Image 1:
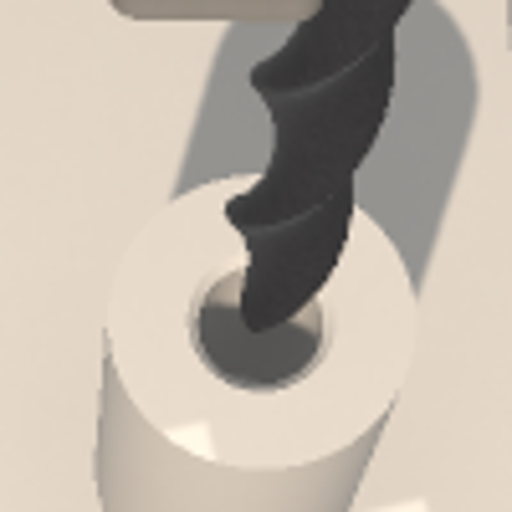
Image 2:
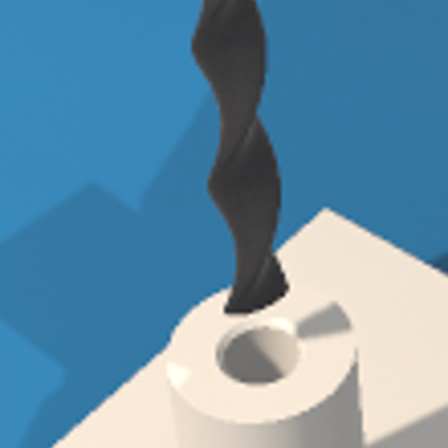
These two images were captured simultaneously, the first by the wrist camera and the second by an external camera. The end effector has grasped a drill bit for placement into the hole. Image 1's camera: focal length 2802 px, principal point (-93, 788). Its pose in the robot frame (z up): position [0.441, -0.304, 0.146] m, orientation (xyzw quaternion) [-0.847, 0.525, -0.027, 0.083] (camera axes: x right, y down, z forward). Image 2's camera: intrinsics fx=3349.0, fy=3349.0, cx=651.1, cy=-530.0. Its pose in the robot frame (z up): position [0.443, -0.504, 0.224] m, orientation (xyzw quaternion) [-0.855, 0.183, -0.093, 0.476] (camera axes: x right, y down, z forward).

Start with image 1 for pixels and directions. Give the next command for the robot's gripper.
It's lined up and straight, so guide it straight in.
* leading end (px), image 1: (271, 278)
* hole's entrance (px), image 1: (261, 320)
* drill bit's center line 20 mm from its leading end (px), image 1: (309, 127)
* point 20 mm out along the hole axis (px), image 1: (296, 182)
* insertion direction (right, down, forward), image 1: [0.04, 0.17, 0.98]
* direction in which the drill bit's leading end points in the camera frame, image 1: [0.04, 0.17, 0.98]
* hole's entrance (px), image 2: (261, 350)
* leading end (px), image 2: (256, 299)
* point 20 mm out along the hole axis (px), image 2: (243, 187)
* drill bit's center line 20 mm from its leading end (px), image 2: (238, 132)
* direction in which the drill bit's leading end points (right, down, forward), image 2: [0.02, 0.85, 0.53]
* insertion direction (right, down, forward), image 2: [0.02, 0.85, 0.53]
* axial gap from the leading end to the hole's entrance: 6.4 mm
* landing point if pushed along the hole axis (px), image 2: (262, 350)
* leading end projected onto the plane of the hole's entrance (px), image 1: (261, 318)
